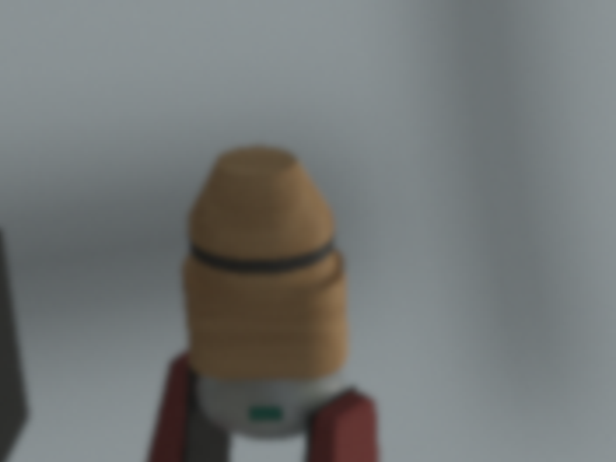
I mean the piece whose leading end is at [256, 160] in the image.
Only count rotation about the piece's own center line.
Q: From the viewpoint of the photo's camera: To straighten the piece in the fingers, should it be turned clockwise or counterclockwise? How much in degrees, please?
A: 31° clockwise
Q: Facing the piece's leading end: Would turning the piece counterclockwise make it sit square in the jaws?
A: no
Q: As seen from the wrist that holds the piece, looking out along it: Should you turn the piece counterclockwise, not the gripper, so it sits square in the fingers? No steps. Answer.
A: yes
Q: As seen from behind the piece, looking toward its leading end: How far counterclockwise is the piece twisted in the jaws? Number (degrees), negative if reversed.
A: -31
